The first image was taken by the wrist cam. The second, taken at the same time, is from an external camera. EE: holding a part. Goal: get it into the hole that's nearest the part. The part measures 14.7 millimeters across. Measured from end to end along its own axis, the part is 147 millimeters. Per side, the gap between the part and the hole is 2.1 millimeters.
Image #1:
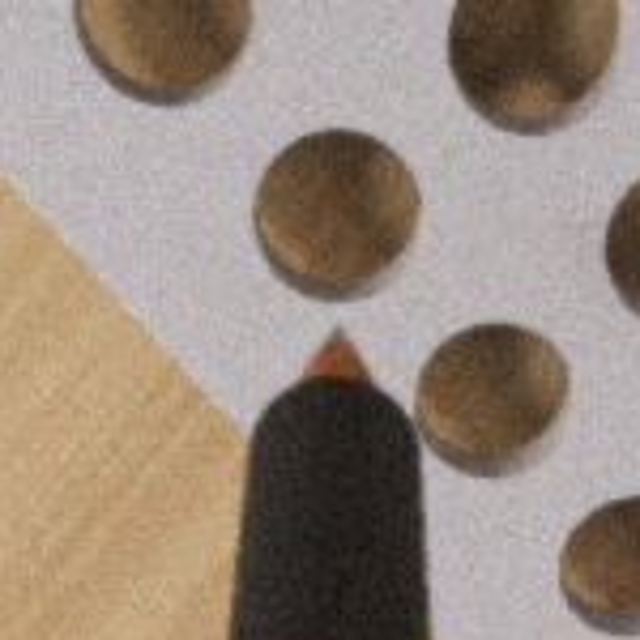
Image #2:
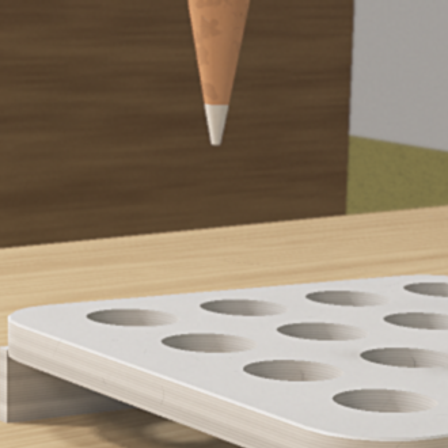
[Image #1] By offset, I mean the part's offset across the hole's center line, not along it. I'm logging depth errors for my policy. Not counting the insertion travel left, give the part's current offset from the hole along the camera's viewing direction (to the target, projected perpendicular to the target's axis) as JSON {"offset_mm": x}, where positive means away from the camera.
{"offset_mm": -1.2}
